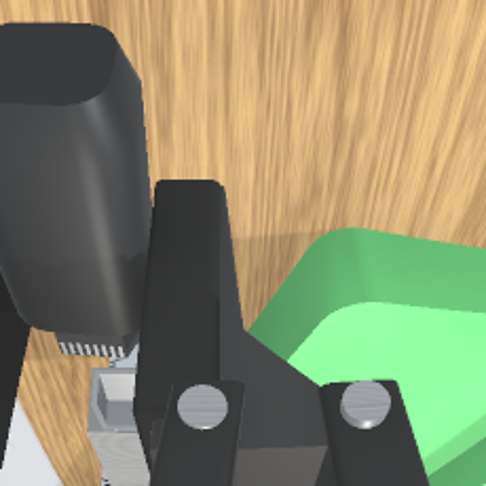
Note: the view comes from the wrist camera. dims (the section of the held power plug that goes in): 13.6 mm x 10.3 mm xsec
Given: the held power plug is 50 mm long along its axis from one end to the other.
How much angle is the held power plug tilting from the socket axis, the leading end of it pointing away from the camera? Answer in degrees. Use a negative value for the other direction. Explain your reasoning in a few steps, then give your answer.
If it were straight, the held power plug would be seen about 33° from end-on
It's seen about 30° from end-on
Its tail end leans 33 - 30 = 3° towards the camera, so its leading end points away from the camera
So: 3
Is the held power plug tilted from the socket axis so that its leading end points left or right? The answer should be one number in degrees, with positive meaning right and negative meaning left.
0
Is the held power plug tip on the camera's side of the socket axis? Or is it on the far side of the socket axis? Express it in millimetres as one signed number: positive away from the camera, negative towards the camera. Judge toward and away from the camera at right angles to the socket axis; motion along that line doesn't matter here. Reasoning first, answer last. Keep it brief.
Leading end at (98, 326), socket at (135, 399)
Gap along the axis ≈ 29.9 mm
Pushed straight in, it lands at (122, 410)
Its miss has a component of 7.8 px towards the camera
Scale that way ≈ 4.75 px/mm
Offset = 7.8 / 4.75 = 1.6 mm
So: -1.6
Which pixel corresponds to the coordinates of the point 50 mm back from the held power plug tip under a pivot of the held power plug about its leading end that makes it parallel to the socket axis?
(35, 45)
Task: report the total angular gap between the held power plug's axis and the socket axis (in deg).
3°
